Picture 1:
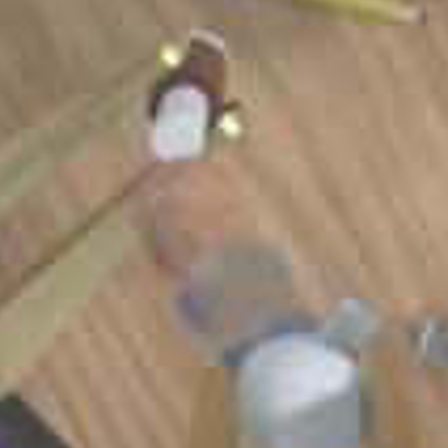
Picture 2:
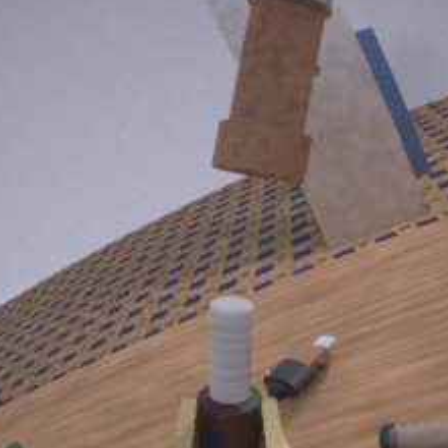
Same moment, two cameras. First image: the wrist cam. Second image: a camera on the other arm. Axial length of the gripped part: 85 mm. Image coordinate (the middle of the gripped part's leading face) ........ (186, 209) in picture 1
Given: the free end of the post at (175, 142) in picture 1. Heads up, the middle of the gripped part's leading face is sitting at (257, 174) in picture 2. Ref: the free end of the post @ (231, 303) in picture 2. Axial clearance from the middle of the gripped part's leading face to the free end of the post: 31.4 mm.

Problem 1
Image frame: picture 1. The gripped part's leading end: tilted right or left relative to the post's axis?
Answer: left
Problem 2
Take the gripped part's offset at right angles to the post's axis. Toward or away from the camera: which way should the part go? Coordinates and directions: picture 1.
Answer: Toward the camera
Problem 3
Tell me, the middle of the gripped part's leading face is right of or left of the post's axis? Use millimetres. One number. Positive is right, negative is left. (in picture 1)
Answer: 5.1
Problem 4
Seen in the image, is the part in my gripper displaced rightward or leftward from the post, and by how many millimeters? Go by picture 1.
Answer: Rightward, 5.1 mm
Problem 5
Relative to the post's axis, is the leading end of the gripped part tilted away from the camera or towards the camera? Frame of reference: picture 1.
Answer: away
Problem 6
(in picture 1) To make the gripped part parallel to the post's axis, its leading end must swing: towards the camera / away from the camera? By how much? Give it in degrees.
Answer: 4 degrees towards
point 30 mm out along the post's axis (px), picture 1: (163, 190)
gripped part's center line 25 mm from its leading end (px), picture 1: (215, 257)
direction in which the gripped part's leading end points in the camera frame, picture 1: [-0.27, -0.49, 0.83]
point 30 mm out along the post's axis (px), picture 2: (234, 181)
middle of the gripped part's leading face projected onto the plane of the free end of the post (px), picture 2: (253, 301)
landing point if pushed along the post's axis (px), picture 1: (197, 156)
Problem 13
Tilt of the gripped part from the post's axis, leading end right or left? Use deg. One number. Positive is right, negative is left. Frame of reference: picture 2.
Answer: -9
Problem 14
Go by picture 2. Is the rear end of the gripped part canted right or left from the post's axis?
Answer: right
